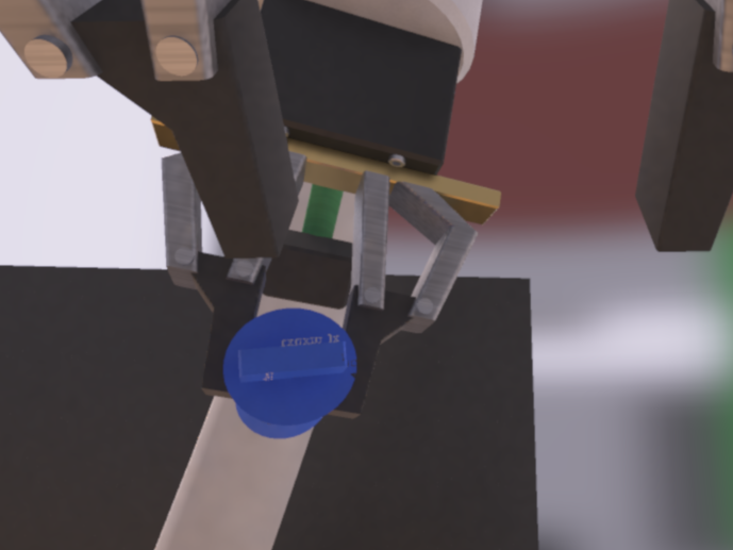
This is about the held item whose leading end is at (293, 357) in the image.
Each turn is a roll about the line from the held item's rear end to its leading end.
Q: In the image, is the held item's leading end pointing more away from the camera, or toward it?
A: toward
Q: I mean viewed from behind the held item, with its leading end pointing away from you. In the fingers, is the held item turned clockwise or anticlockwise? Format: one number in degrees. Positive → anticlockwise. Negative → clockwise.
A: -16
